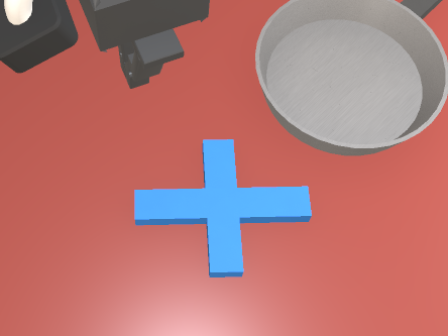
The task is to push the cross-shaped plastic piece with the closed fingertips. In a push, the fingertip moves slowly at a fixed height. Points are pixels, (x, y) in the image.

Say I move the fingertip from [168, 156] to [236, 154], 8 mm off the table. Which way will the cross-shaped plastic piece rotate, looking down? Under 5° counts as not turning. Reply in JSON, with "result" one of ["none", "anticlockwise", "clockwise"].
{"result": "clockwise"}

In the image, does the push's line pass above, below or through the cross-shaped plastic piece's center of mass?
Above it

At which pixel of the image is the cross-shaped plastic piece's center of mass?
[221, 205]

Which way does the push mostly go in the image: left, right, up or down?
right
